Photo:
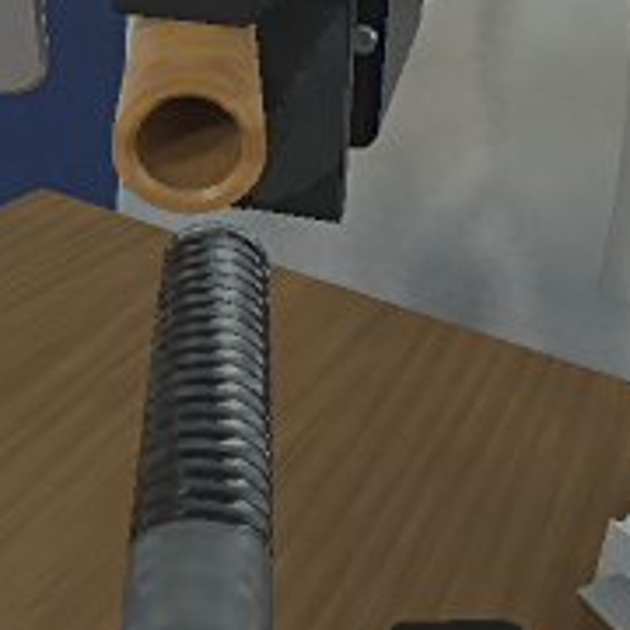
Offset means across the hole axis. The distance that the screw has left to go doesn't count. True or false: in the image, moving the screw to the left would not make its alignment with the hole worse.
True
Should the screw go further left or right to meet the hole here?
left
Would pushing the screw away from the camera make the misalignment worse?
Yes
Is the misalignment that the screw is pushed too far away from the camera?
Yes
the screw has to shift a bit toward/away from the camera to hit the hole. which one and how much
toward, 4.7 mm
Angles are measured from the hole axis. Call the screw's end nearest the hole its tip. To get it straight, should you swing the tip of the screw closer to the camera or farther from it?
farther
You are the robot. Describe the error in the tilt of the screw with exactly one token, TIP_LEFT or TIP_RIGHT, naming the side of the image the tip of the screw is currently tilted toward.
TIP_RIGHT
